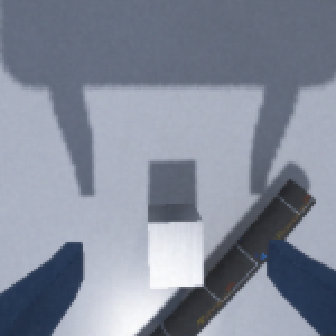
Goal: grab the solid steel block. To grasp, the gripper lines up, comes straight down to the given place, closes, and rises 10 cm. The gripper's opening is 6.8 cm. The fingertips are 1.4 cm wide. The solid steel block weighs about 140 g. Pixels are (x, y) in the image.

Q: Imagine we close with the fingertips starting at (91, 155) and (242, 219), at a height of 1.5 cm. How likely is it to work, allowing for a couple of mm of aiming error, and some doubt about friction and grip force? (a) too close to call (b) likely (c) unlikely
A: c
